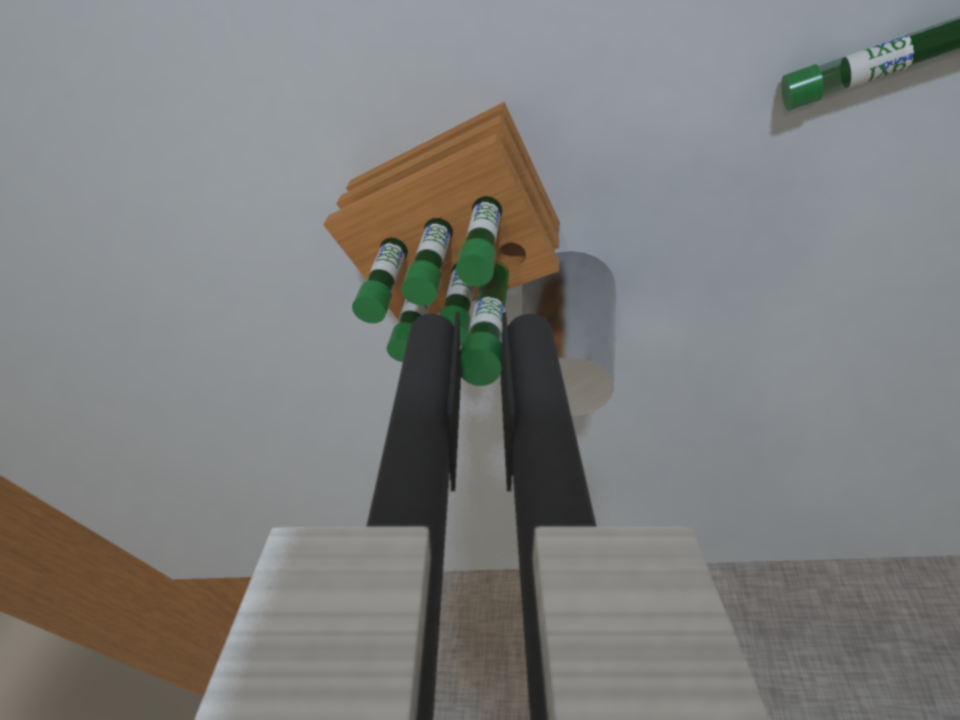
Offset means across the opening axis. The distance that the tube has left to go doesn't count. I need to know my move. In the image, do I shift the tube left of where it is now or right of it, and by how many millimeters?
Right of it, 4.8 mm
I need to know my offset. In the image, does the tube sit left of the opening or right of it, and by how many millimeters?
Left of it, 4.8 mm
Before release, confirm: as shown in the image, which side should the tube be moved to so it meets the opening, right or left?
Right
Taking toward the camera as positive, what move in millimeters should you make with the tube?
2.2 mm
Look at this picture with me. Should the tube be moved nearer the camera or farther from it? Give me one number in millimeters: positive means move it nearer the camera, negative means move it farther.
+2.2 mm
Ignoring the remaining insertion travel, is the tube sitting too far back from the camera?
Yes.
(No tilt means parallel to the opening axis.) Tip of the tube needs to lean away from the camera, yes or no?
No
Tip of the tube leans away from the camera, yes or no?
Yes
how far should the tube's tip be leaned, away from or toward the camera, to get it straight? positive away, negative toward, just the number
-13.7°
